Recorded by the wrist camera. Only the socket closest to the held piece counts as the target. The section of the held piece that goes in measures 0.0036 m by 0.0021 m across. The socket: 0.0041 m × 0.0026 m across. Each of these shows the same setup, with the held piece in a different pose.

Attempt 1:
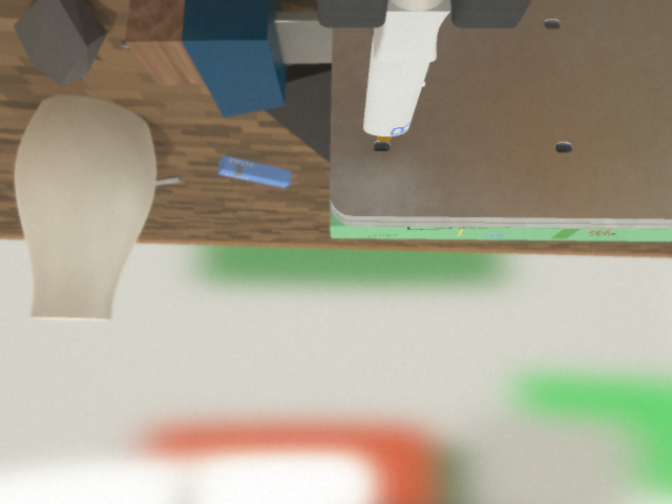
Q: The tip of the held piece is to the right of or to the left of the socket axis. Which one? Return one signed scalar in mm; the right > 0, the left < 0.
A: 0

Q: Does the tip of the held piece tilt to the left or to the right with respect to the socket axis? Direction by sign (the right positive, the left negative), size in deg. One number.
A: 0.0

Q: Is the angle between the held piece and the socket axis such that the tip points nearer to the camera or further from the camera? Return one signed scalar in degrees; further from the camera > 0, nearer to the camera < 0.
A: 0.0

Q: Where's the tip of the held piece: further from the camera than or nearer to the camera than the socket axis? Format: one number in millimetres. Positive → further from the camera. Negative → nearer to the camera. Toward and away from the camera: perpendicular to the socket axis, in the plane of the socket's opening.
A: 0
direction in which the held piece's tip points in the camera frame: [0.01, 0.19, 0.98]

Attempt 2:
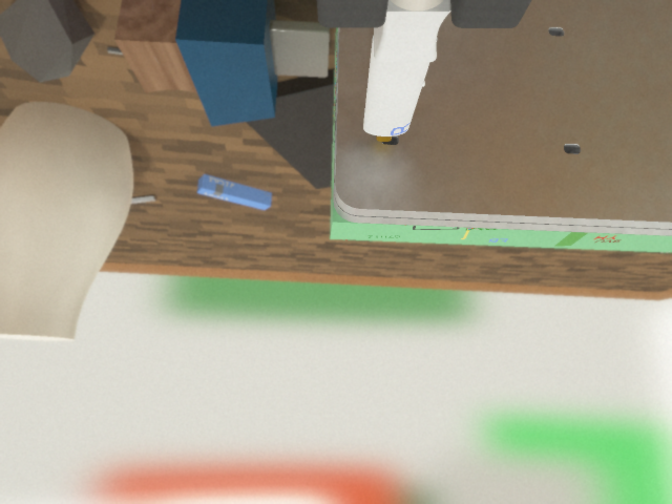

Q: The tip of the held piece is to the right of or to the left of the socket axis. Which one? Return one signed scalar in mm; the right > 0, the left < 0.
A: -2

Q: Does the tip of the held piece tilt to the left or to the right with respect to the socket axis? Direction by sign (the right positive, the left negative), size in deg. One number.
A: 2.4

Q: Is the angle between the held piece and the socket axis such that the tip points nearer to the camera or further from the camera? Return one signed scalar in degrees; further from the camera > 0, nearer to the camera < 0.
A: 5.5
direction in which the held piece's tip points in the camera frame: [0.01, 0.19, 0.98]

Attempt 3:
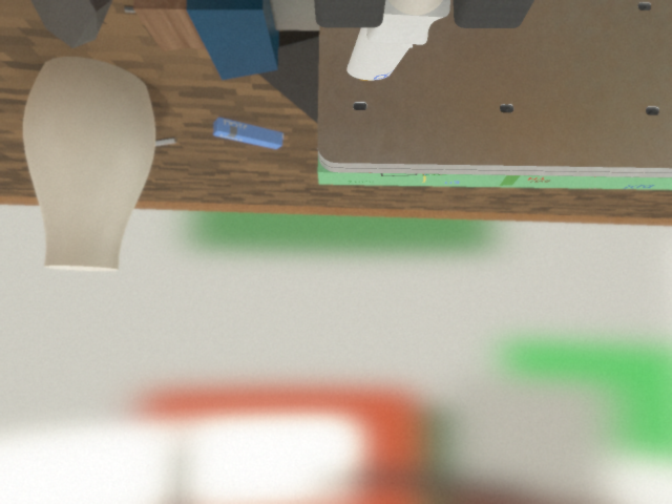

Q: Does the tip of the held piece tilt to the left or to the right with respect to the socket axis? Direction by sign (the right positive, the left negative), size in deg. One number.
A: -5.8

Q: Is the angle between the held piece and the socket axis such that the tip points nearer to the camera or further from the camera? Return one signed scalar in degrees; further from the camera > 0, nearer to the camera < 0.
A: 13.2

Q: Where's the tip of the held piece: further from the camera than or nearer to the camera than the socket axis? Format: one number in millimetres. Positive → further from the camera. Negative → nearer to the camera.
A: -6
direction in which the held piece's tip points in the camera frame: [-0.08, -0.12, 0.99]

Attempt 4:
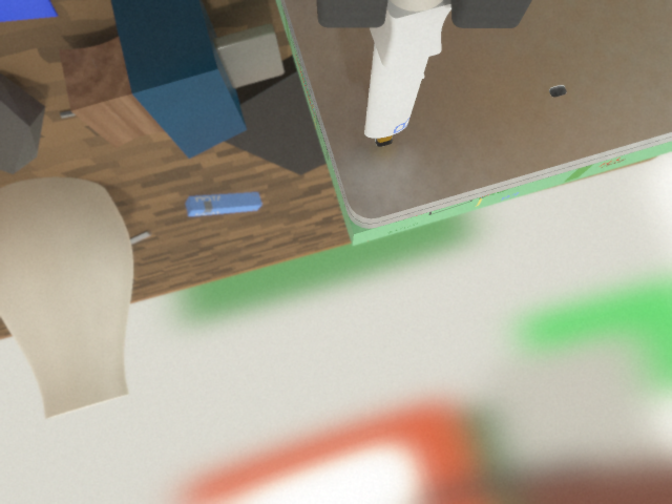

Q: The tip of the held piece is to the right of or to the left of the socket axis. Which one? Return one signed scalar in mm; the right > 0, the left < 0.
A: 0

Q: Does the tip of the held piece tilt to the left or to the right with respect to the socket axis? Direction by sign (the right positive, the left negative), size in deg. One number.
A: 0.0

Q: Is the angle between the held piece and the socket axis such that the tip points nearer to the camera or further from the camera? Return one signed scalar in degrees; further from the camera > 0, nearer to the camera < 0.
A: 0.0

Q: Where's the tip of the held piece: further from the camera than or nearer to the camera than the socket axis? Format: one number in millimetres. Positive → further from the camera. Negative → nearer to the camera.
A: 0
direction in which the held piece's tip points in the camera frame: [0.01, 0.19, 0.98]

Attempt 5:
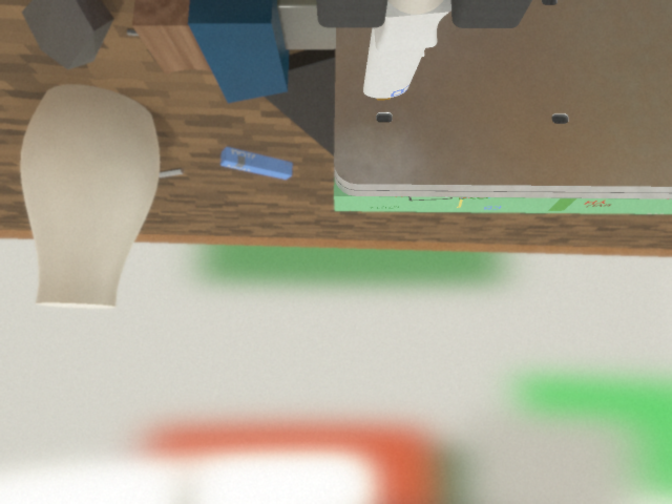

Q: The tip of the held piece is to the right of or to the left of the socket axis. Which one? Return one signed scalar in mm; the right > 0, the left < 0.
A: -1

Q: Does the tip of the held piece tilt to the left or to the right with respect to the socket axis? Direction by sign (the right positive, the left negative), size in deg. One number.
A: -2.3

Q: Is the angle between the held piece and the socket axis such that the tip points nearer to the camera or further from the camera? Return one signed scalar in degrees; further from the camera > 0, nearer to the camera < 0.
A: 12.4

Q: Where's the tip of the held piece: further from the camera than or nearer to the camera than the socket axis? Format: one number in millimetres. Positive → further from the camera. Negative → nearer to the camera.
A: 1
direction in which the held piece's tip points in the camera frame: [0.01, -0.03, 1.00]

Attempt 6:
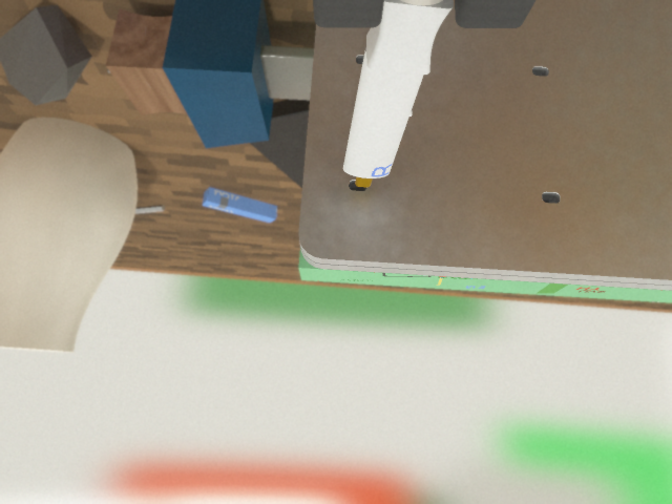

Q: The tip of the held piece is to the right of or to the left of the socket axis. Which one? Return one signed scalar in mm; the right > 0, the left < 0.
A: 1

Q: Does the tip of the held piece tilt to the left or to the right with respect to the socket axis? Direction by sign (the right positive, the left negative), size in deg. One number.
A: -2.4

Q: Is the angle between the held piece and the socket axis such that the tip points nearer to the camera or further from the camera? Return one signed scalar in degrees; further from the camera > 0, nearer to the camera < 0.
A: -10.8
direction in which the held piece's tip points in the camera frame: [-0.10, 0.44, 0.89]

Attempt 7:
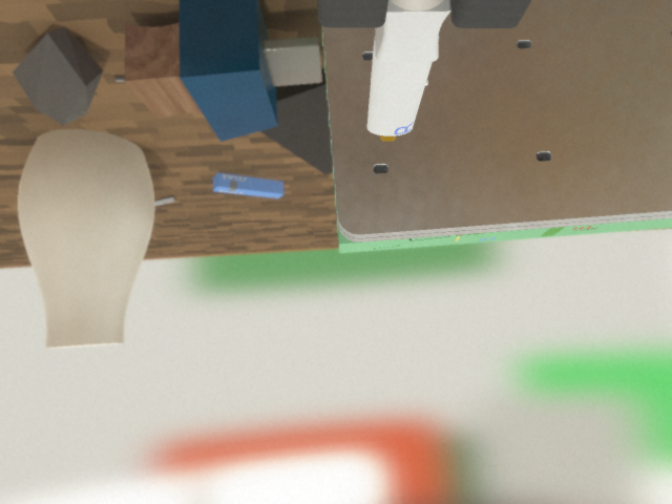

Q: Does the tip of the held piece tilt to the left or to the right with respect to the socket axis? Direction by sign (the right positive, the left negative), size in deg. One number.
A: 1.1

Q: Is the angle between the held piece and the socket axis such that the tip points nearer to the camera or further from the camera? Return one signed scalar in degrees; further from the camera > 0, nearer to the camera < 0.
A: 0.3

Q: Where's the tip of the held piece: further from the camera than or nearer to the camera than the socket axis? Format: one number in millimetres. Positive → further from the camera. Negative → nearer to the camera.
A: 1
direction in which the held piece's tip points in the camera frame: [0.03, 0.19, 0.98]

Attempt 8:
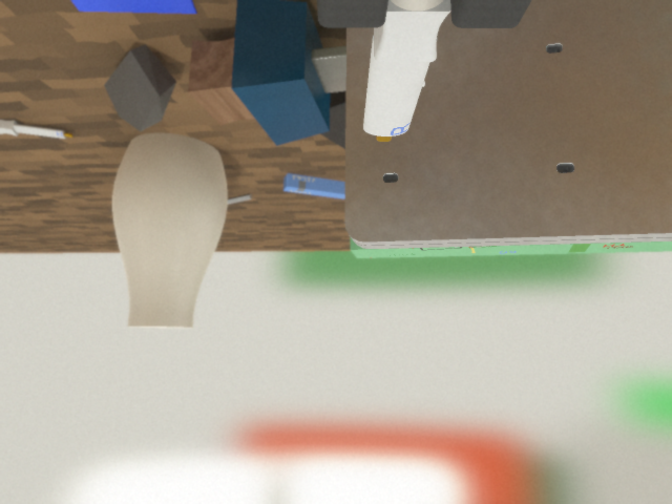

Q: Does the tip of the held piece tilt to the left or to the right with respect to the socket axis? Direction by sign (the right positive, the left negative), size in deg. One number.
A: -10.3

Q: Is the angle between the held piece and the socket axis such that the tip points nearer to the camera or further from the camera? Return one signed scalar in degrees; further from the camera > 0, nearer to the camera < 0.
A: 2.1

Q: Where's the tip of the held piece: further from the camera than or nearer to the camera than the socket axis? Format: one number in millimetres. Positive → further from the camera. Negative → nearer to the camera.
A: 3
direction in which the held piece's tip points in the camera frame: [0.01, 0.19, 0.98]
